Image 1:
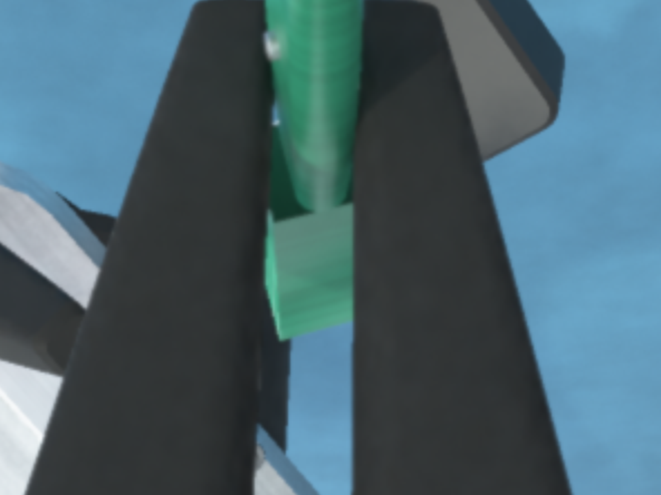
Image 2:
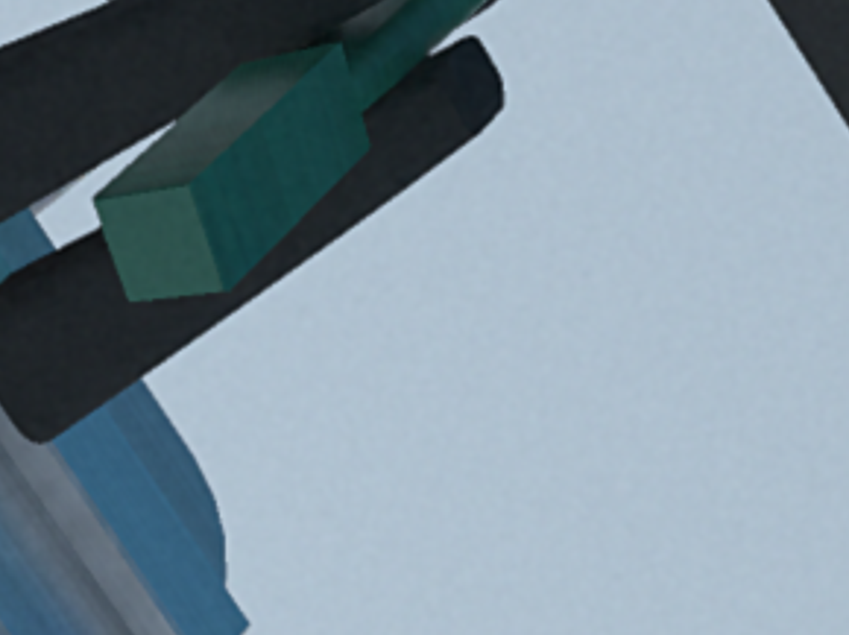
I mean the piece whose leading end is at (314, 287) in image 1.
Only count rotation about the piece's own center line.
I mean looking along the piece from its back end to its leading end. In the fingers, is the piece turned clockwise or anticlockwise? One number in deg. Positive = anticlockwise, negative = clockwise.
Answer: 15.9
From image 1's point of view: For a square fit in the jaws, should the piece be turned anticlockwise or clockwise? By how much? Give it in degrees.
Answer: 15.9° clockwise
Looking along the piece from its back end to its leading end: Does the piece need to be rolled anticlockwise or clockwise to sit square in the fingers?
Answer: Clockwise
